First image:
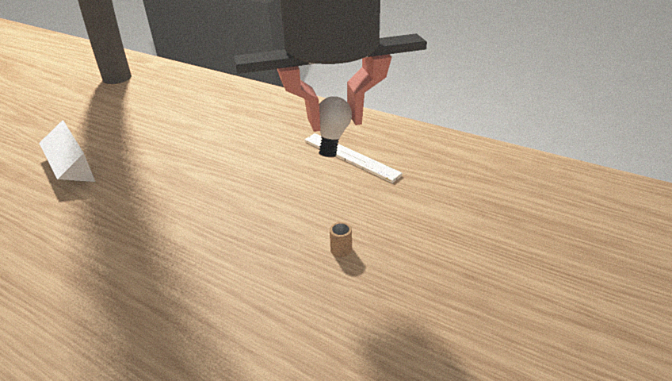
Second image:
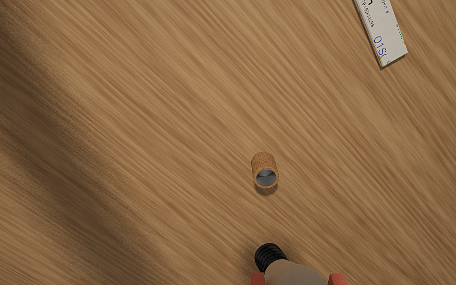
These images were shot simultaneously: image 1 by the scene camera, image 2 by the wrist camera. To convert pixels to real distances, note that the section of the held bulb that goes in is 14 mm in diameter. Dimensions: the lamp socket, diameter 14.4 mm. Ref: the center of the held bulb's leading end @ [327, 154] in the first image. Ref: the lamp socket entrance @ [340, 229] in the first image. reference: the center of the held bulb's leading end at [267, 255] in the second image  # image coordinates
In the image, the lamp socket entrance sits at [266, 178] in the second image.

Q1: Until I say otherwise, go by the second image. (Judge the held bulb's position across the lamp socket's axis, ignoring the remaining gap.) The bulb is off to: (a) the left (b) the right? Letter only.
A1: a
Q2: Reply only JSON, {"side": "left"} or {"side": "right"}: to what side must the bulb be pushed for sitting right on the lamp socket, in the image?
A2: {"side": "right"}
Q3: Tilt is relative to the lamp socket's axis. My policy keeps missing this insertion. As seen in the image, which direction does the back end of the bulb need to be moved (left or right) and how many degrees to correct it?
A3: Left, 16.8 degrees
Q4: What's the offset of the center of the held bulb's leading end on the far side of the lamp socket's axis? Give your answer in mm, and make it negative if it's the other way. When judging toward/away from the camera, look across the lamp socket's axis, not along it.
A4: -4
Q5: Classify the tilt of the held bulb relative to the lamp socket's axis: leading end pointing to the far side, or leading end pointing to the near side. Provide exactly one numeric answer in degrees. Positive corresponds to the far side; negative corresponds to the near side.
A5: 10.1
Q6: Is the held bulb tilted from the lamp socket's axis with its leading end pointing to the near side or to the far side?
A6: Far side
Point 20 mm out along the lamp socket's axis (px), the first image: [340, 210]
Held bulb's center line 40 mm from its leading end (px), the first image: [335, 101]
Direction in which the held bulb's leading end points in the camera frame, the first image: [-0.16, 0.93, 0.34]
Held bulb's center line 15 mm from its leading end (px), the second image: [280, 275]
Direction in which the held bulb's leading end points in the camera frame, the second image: [-0.24, -0.21, 0.95]
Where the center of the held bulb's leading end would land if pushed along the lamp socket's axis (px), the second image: [255, 174]
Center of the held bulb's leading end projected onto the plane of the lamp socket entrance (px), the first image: [330, 228]
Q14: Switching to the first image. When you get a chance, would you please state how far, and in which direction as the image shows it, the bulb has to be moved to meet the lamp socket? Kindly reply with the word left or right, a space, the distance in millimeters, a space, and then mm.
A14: right 8 mm
